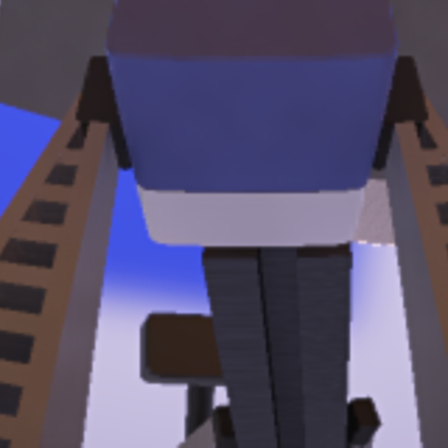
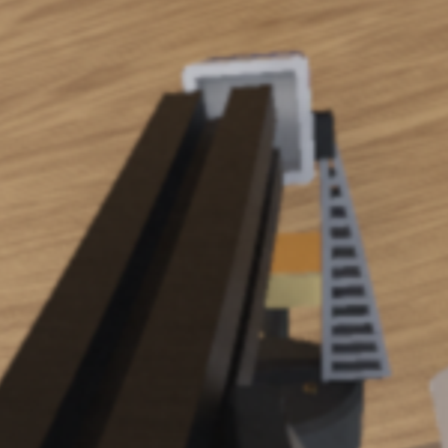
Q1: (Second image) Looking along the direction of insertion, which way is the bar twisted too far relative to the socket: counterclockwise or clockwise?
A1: counterclockwise
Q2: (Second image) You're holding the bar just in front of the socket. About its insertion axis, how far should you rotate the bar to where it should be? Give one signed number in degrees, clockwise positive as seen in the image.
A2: +2°
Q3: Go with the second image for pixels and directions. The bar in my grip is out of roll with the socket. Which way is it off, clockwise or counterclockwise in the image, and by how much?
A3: Counterclockwise, by 2°.
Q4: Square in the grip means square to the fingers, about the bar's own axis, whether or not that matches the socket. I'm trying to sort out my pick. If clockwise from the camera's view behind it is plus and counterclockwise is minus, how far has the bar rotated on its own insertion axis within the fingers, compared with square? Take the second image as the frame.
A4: -12°
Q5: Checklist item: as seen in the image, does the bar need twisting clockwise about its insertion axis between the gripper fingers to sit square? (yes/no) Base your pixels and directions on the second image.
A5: Yes
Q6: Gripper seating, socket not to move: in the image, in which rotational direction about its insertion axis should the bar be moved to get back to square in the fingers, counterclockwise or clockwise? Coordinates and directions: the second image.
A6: Clockwise
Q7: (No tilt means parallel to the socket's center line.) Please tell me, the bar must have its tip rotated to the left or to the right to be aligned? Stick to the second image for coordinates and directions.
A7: To the left.
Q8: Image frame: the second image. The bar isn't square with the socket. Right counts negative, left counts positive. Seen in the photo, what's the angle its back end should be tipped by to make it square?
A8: -2°
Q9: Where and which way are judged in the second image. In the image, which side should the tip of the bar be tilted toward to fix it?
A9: Left
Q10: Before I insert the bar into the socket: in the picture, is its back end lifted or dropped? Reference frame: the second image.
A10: Dropped
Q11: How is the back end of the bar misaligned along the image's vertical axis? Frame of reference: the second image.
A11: Tilted down
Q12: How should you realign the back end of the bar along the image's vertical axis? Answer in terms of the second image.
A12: Tilt it up
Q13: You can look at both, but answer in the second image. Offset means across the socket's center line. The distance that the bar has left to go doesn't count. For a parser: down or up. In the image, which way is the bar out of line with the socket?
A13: down
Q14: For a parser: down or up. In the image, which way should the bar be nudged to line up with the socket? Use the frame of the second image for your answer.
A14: up
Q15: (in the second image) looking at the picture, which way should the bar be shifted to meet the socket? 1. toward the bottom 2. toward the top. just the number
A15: 2
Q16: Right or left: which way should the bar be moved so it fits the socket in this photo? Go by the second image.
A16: right
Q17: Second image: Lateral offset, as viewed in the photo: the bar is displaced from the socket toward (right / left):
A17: Left
